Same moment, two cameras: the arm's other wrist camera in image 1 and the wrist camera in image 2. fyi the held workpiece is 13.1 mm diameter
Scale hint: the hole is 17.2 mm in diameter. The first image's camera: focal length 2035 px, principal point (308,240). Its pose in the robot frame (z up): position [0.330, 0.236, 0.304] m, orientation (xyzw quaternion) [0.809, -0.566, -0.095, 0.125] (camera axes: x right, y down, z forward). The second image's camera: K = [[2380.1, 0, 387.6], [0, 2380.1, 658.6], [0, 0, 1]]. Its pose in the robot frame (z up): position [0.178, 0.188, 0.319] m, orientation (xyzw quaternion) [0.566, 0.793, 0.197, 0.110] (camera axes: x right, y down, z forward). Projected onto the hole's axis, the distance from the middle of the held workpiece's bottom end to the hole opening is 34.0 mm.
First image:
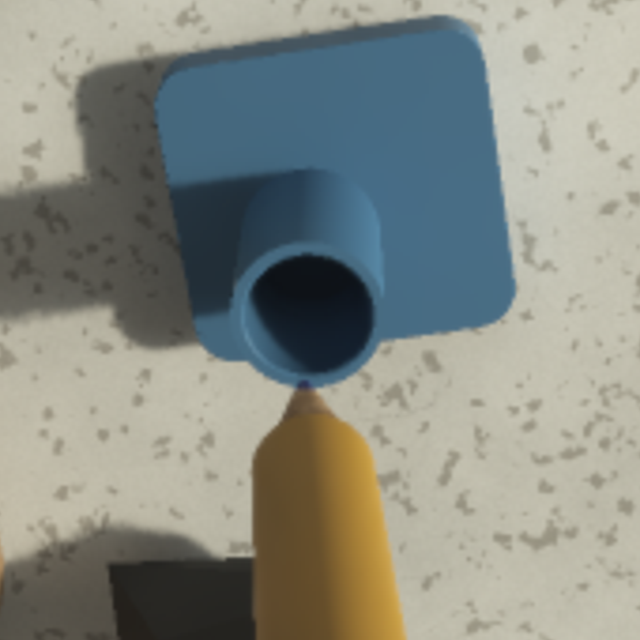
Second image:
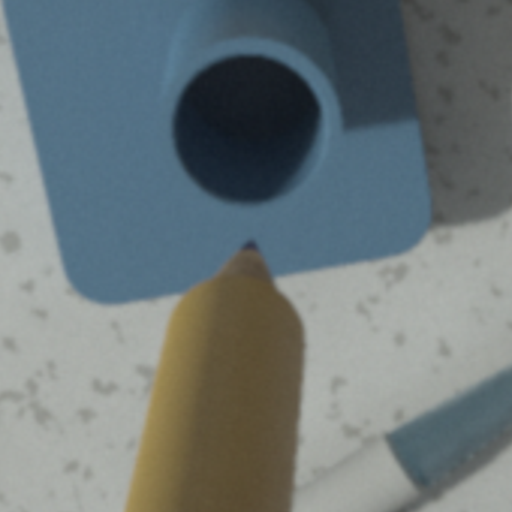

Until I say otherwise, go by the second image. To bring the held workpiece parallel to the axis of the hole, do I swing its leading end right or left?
left

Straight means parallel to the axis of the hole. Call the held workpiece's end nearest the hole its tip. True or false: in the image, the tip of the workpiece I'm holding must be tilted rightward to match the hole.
False

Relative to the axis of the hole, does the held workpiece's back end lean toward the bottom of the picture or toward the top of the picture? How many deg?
down, 2.5°

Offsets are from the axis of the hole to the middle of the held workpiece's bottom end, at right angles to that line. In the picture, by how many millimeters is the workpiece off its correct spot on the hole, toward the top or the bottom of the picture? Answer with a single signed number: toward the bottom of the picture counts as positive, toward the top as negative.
+3.8 mm

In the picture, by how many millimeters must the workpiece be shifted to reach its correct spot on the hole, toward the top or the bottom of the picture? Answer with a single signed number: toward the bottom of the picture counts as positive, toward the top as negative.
-3.8 mm
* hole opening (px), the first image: (307,316)
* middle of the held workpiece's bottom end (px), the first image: (303,384)
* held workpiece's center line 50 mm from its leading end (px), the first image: (322,561)
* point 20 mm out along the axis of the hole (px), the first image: (305,370)
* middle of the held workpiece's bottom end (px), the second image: (250,245)
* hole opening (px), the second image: (250,130)
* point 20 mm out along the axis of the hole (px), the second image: (249,174)
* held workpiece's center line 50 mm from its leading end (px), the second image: (220,438)
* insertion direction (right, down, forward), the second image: [-0.05, -0.44, 0.90]
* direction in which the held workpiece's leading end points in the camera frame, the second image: [0.00, -0.48, 0.88]
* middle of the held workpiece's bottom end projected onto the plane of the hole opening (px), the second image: (251,163)
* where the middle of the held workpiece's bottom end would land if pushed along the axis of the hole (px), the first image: (307,289)
